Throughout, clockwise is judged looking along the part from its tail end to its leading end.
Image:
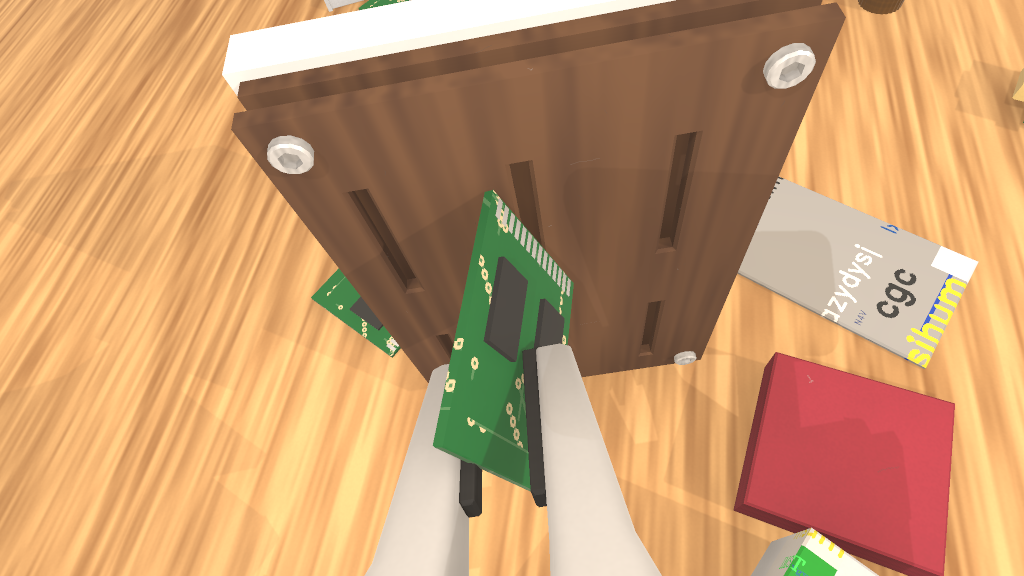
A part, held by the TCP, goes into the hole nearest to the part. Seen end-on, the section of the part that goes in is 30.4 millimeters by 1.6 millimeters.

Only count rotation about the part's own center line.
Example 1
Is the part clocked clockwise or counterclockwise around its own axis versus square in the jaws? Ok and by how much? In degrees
18° counterclockwise
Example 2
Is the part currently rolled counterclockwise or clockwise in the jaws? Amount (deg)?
18° counterclockwise
